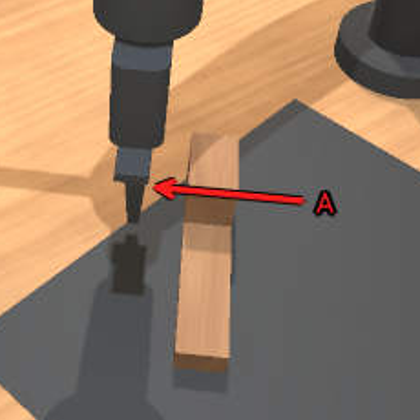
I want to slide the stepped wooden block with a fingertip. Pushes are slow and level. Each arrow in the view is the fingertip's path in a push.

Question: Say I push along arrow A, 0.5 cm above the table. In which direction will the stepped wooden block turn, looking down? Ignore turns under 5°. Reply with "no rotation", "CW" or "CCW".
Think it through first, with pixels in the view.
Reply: The push goes from [301, 200] to [157, 187].
In the view, it goes mostly left.
The center of mass is at [207, 227]. Projected to the push's height, it's at [205, 239].
The push's line passes above the center of mass.
Pushing left, above the center of mass, turns it counterclockwise.
Answer: CCW
